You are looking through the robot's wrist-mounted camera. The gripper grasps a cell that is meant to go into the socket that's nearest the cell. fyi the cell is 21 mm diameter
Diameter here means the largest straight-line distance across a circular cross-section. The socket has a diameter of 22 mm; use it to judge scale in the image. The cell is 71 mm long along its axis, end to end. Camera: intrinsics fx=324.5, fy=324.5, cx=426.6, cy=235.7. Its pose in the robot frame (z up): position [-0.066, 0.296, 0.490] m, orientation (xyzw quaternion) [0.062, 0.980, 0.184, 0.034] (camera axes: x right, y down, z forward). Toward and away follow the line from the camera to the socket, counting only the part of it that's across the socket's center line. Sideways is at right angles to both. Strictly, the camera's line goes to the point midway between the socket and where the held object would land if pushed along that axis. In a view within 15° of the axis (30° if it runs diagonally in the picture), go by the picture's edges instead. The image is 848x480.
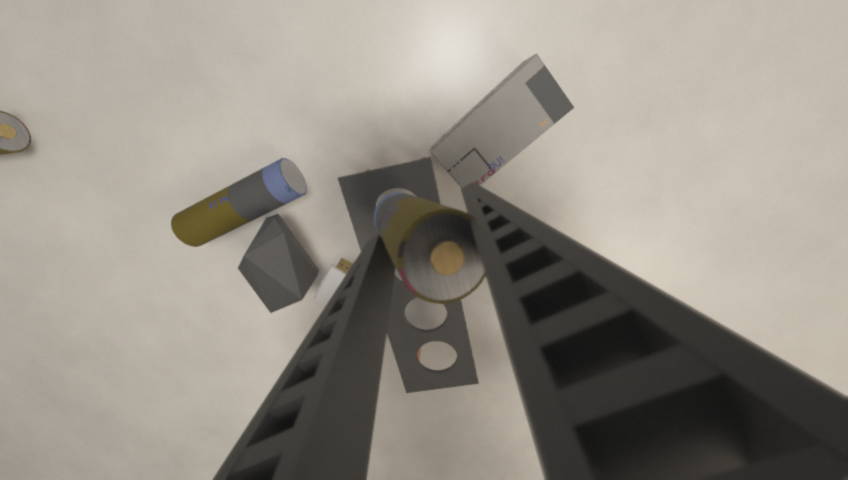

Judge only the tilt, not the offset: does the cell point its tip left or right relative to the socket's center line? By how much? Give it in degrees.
10° left

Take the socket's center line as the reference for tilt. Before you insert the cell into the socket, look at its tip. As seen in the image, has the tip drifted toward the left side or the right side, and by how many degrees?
The left side, 10 degrees

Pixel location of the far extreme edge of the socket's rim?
(390, 232)

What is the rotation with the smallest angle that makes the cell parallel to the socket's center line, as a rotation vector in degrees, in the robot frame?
[-9, 17, 0]

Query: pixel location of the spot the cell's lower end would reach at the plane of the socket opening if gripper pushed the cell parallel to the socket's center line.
(402, 209)

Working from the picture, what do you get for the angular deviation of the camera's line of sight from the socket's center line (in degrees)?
19

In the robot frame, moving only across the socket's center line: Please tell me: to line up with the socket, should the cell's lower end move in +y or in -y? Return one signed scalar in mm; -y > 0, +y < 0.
-1

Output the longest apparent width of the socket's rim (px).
49

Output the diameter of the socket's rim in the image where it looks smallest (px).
46

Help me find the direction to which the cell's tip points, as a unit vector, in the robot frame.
[0.29, 0.15, -0.95]

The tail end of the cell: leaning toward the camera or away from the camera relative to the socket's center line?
Toward

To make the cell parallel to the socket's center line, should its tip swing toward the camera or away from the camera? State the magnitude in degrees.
16° toward

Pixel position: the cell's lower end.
(398, 217)

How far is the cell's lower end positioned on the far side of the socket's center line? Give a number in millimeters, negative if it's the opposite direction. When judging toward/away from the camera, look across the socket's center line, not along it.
-2

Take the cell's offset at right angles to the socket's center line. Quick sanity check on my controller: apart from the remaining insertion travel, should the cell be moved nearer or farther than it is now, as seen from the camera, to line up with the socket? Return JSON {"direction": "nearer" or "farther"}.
{"direction": "farther"}

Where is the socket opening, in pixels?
(398, 212)

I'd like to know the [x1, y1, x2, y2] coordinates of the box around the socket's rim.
[374, 188, 422, 234]

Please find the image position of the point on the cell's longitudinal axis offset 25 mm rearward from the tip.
(409, 226)

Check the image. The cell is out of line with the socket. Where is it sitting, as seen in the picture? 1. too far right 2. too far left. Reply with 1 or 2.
1

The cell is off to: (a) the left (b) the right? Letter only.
b

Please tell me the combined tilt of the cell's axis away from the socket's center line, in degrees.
19
